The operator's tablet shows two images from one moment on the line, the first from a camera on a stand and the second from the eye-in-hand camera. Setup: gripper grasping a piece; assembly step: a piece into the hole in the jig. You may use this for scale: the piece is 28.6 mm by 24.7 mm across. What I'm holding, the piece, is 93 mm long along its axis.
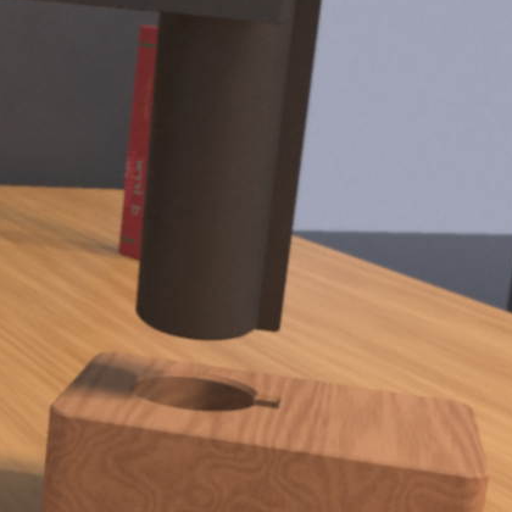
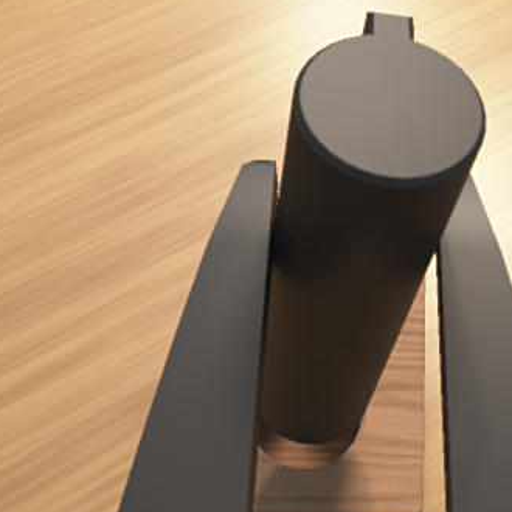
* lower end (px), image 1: (197, 318)
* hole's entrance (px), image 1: (193, 390)
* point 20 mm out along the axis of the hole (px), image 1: (204, 293)
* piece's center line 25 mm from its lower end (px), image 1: (209, 195)
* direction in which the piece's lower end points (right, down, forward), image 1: [-0.09, 0.93, 0.37]
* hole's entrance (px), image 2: (306, 412)
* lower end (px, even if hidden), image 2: (311, 388)
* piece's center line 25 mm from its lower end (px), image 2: (325, 337)
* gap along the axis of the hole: 15.2 mm
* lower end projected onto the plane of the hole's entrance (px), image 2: (313, 415)
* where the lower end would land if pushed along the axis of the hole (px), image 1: (189, 391)
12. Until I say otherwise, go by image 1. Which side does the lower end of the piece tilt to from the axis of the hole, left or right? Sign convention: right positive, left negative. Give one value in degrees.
1
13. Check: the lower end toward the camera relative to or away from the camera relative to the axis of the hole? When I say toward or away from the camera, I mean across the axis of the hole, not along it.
toward
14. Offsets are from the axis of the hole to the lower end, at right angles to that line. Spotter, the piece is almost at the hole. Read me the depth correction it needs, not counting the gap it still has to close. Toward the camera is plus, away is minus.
-1.6 mm
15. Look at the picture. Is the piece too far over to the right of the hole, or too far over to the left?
left
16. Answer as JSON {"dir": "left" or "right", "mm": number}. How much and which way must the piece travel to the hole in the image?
{"dir": "right", "mm": 0.8}
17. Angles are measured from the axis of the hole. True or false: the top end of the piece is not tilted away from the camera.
True
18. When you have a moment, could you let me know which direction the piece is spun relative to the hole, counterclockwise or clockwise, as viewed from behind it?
Counterclockwise
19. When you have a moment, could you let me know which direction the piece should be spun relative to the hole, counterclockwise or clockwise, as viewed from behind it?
Clockwise
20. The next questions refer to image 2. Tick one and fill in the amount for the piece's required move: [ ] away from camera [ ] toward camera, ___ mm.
Away from camera, 0.9 mm
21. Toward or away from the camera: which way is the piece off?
Toward the camera
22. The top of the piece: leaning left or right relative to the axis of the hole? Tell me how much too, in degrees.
8 deg right
